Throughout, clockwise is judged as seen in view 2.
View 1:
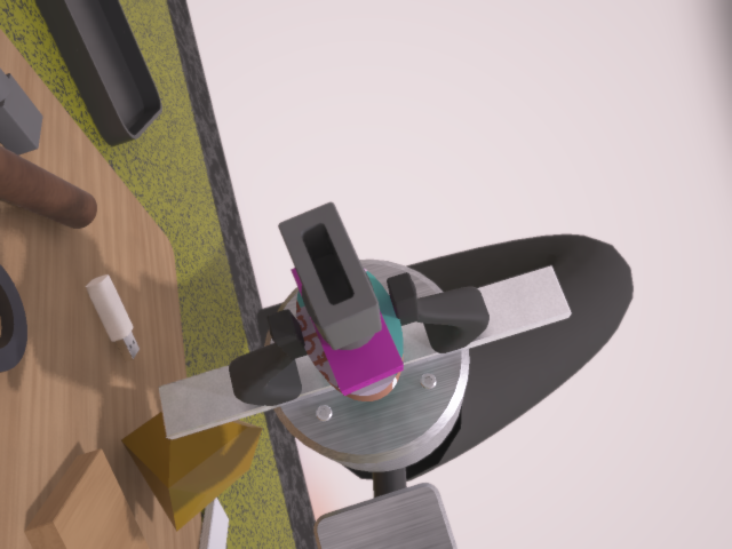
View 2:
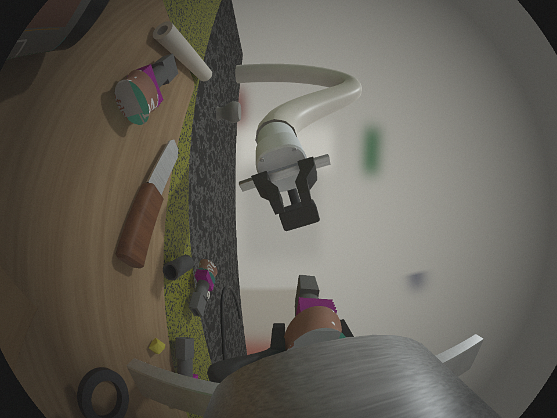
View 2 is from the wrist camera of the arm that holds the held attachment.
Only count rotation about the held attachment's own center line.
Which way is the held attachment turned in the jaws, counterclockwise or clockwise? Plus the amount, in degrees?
7° clockwise
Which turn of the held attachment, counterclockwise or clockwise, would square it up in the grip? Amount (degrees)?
7° counterclockwise
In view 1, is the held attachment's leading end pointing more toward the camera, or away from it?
Toward
